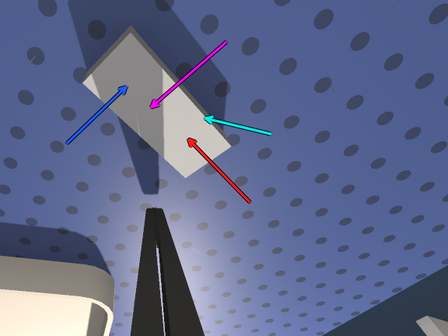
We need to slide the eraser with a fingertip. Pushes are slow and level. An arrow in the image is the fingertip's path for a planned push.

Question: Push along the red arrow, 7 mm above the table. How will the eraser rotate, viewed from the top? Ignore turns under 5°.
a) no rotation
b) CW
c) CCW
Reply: a
